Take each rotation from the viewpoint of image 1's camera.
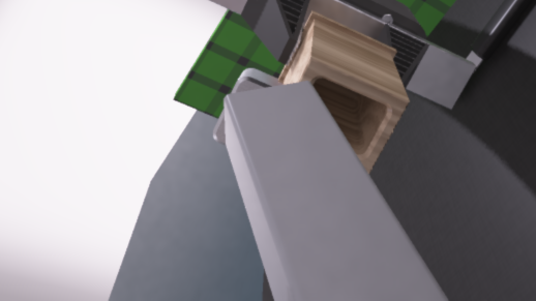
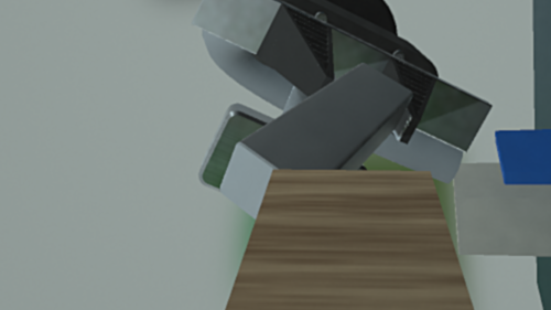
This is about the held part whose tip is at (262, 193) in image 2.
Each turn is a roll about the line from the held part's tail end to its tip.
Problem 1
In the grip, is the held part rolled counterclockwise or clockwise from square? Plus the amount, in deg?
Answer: Clockwise, 7 degrees
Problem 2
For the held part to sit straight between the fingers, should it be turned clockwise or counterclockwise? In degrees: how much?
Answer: Counterclockwise, 7 degrees
